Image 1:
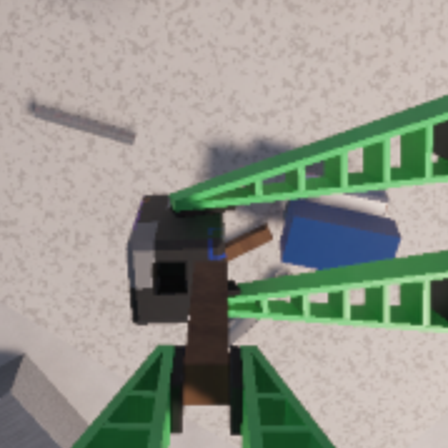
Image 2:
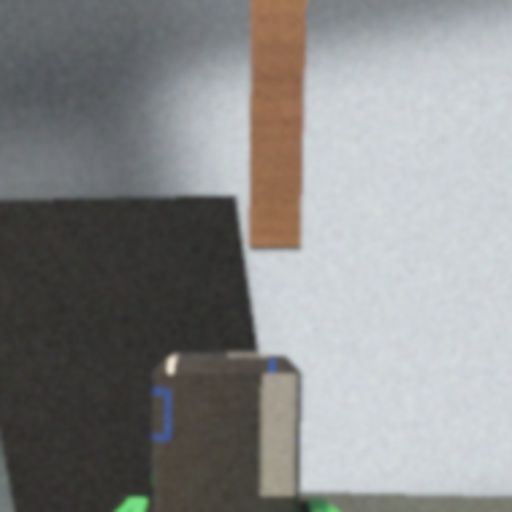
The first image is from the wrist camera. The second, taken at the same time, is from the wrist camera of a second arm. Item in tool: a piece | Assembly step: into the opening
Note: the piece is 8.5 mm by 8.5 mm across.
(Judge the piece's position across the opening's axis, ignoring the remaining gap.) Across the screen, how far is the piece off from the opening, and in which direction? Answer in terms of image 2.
5.6 mm to the right

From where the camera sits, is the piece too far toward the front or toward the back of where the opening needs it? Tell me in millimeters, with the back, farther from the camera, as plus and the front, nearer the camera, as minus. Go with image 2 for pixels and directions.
-12.0 mm
